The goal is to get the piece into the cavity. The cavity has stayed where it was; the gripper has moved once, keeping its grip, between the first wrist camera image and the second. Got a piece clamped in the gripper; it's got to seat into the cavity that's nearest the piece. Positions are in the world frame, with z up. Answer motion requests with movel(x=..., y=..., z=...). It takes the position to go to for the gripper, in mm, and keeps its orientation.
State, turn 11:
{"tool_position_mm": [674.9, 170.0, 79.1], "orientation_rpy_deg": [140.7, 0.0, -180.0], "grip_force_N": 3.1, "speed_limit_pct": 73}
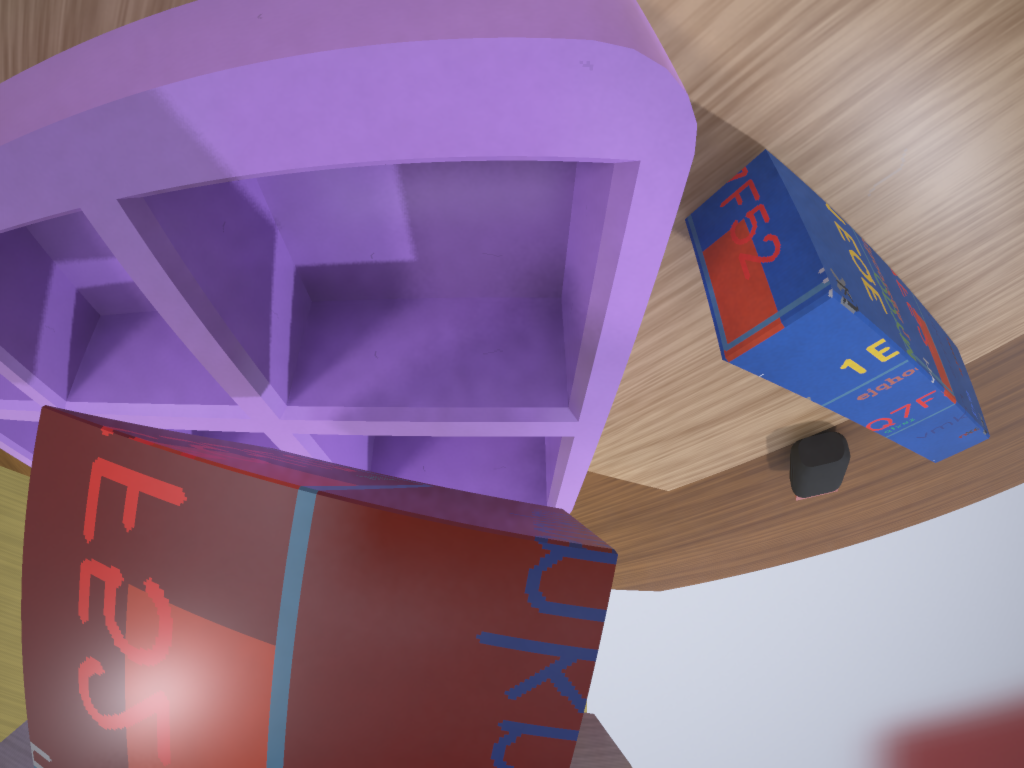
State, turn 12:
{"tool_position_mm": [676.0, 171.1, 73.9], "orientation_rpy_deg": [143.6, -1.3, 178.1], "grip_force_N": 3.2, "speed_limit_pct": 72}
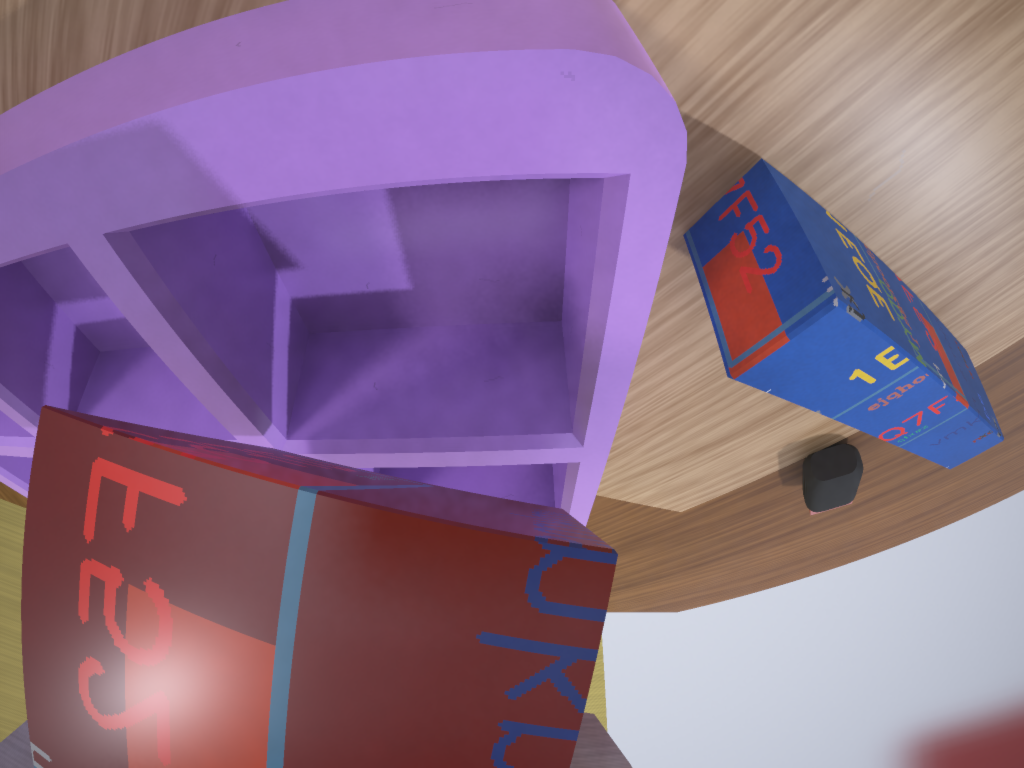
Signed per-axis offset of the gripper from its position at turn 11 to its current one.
[1.1, 1.1, -5.2]

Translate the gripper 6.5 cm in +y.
movel(x=676.0, y=236.1, z=73.9)
